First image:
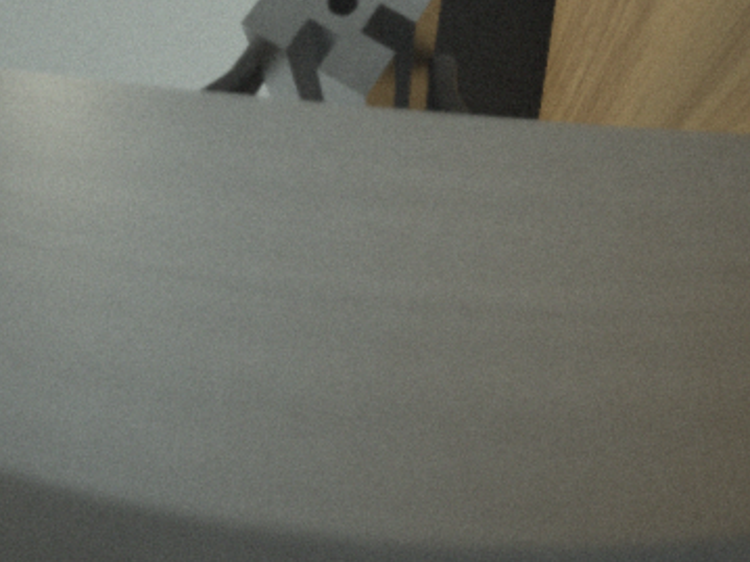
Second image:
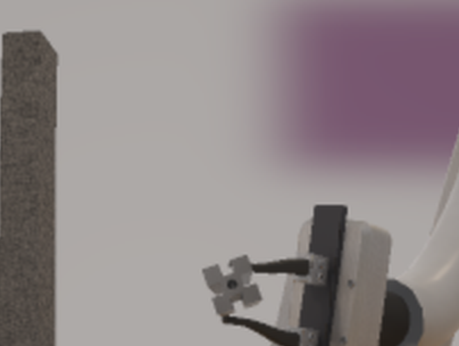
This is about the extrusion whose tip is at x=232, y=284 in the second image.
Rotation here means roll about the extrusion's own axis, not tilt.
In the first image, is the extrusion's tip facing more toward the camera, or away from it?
away
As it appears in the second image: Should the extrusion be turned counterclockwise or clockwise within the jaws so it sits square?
clockwise
